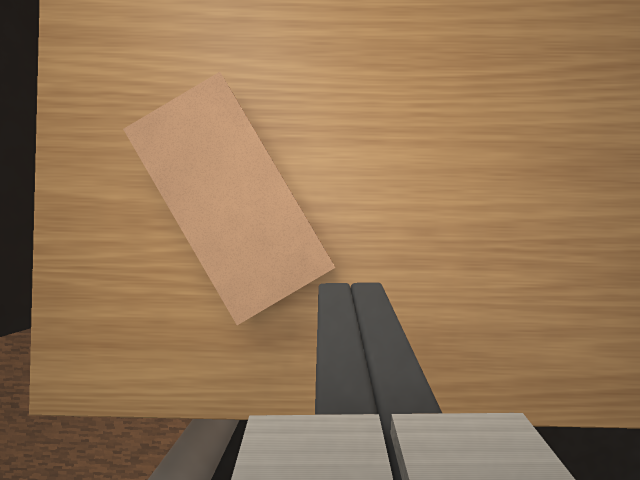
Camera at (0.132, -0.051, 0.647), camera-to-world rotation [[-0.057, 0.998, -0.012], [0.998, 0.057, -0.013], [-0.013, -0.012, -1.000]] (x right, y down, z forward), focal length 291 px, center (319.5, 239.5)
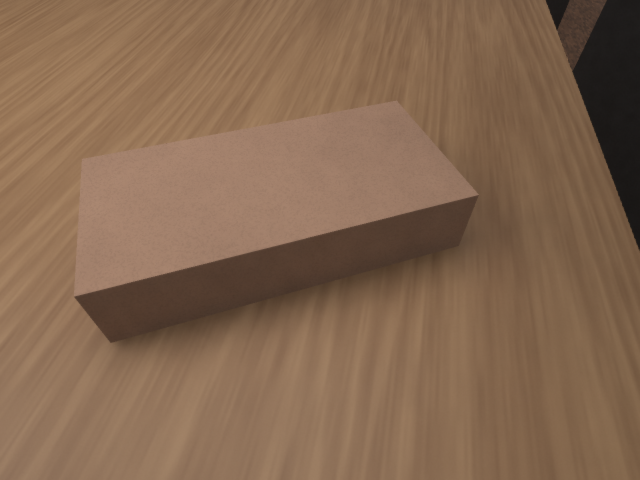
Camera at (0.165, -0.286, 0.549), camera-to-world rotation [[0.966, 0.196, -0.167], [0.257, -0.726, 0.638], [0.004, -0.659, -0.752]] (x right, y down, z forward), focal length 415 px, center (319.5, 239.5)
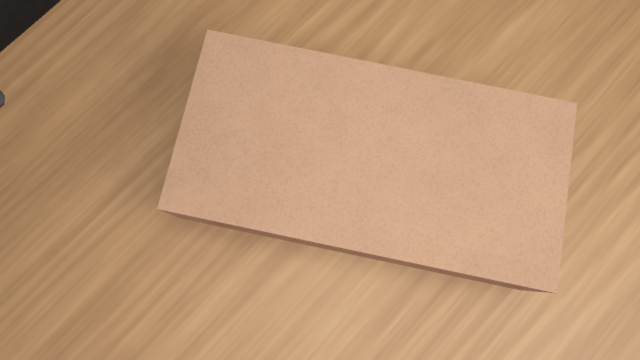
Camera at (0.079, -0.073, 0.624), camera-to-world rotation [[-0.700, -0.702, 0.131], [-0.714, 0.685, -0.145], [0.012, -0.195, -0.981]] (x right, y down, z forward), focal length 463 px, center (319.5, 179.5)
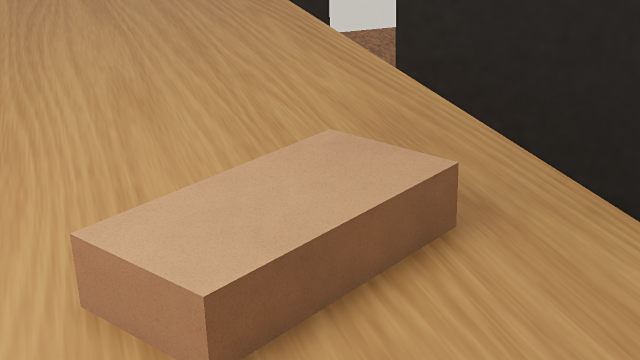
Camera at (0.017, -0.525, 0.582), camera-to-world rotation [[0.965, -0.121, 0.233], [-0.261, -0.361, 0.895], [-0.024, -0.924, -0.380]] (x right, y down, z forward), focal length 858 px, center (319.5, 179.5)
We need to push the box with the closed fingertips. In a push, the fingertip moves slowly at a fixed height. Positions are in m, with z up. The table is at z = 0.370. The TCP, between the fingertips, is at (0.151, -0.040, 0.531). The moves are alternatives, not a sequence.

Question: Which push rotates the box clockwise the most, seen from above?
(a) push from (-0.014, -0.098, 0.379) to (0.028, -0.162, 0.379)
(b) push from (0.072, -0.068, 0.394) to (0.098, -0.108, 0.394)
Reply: (b)
